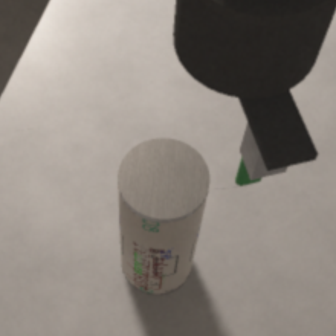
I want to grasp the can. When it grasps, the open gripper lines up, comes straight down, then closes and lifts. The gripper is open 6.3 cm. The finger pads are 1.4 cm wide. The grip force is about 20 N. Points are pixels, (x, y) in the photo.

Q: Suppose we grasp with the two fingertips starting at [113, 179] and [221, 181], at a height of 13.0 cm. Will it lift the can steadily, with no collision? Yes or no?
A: Yes
